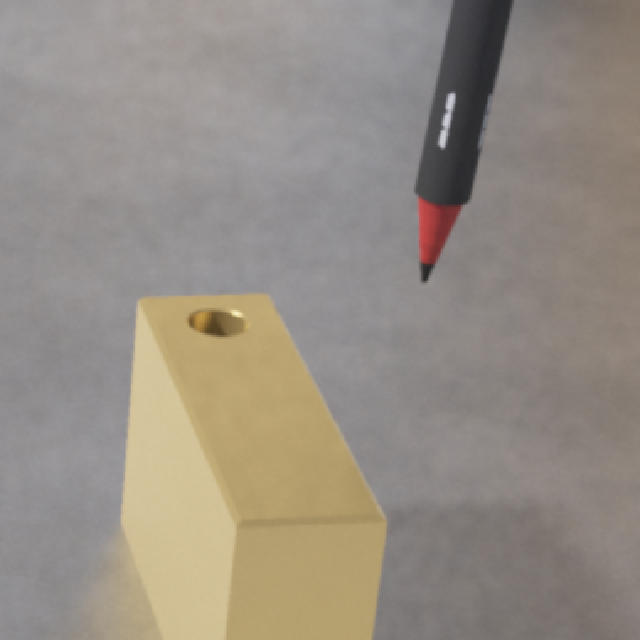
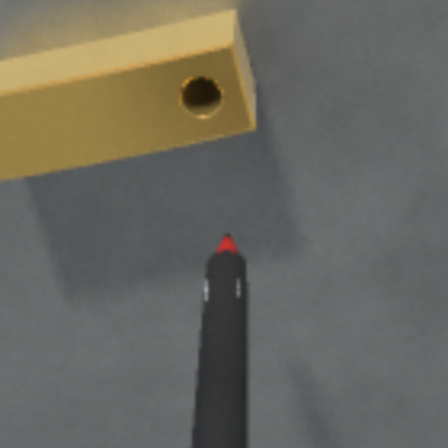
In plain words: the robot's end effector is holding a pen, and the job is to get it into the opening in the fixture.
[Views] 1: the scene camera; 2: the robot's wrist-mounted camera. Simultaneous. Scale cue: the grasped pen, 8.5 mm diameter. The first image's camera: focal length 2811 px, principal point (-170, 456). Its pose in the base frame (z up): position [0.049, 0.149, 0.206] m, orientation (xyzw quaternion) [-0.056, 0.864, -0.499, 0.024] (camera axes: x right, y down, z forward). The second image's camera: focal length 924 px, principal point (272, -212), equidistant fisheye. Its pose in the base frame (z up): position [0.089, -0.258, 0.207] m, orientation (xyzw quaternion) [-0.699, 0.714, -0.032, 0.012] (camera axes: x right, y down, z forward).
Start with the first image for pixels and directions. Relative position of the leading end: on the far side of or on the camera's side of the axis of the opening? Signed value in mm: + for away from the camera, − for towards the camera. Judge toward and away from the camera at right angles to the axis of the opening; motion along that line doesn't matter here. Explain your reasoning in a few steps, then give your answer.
The first image: leading end at (423, 282), opening at (218, 322)
The second image: leading end at (228, 234), opening at (201, 97)
Let g be the gap along the axis, d the offset away from the first image's camera, and s the offset to the right in the first image
s ≈ 30.6 mm
In the first image it looks 8.9 mm out along the axis: 0.89 g + 0.45 d - 0.02 s = 8.9
In the second image it looks 11.2 mm across the axis (right is positive): 0.99 d + 0.12 s = 11.2
Solving: g = 6.8 mm, d = 7.6 mm
So: 7.6

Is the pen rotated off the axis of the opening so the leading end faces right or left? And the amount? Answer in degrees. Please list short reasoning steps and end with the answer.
Leading end at (423, 282)
30 mm back along its center line: (461, 104)
If it were straight, that would be at (447, 102)
The difference has a component of 13.7 px right
At about 6.8 px/mm, that's 13.7 / 6.8 = 2.0 mm
Its rear end leans asin(2.0 / 30) = 4° that way, so its leading end points left
So: Left, 4°
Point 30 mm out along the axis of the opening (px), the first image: (235, 145)
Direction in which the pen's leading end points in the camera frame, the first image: [-0.08, 0.86, 0.51]
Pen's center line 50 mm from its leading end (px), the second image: (222, 361)
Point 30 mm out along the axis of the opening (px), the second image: (194, 137)
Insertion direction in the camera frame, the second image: [-0.03, 0.06, 1.00]
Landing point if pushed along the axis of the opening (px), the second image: (228, 223)
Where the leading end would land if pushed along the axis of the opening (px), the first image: (418, 320)
